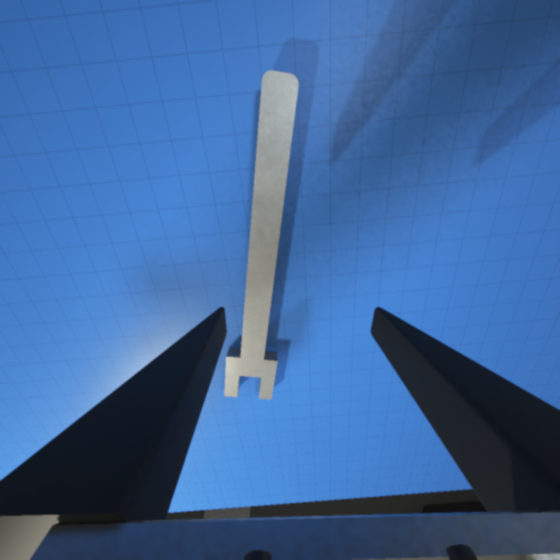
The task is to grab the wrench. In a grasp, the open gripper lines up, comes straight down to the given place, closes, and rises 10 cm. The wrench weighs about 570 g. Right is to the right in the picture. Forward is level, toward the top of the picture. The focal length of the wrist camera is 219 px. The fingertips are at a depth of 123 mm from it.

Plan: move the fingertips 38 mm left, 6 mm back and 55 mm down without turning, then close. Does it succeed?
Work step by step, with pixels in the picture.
Open fingertips: (192, 290) and (296, 290)
Their height above the table: 8 mm
Way in: clear.
The fingers overlap it by 4 mm from their tips.
Width at the pads: 21 mm
Once gripped, the pads press on it head-on.
Weight: about 570 g
Center of mass: (259, 289), 1 mm horizontally from the middle of where it's gripped
The pads can hold that.
Answer: Yes
